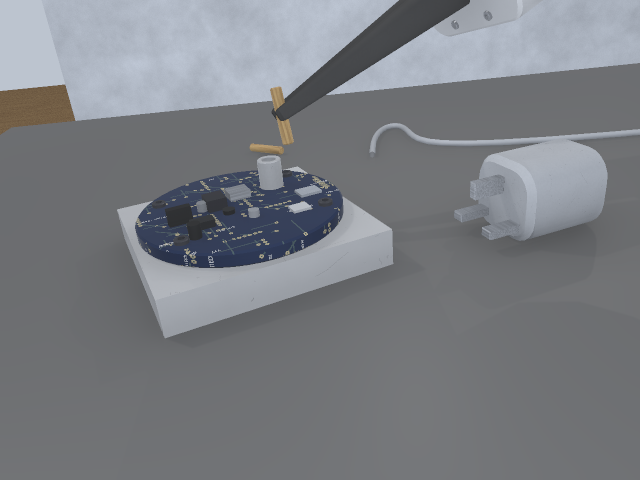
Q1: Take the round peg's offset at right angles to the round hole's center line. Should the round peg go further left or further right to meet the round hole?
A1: left
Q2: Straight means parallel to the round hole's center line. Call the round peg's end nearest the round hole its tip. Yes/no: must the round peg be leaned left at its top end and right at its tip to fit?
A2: no
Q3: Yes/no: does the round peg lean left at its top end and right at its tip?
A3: yes
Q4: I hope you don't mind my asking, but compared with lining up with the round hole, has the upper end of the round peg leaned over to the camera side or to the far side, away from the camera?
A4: Far side
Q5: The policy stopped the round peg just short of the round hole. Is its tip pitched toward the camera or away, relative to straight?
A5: Its tip is pitched toward the camera.
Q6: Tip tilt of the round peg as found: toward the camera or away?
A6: As found, the tip is tilted 11° toward the camera.
